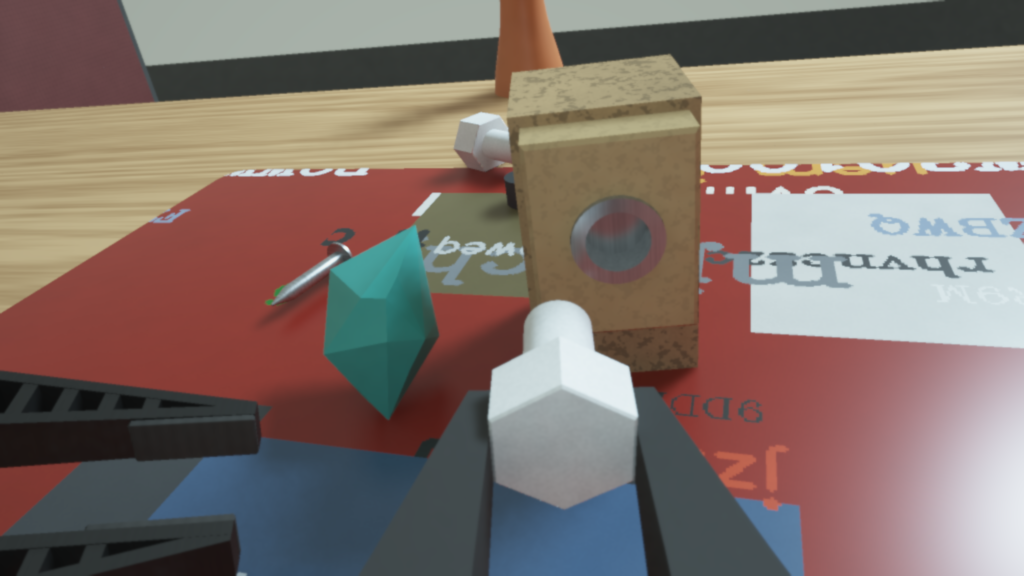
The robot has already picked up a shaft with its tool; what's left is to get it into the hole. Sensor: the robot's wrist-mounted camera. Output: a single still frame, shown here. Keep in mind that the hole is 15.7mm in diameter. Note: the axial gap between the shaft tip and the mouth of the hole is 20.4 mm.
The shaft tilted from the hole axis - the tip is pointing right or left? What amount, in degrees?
0.0°
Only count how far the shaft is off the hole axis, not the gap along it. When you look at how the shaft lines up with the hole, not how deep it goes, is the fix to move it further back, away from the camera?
No
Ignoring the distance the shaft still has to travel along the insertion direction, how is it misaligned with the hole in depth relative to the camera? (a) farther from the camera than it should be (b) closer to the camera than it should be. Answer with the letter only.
a
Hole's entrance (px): (618, 242)
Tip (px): (557, 329)
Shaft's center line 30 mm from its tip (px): (561, 419)
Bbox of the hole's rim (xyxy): [585, 212, 651, 271]
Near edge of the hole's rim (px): (615, 212)
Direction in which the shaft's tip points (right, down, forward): [0.03, -0.50, 0.87]
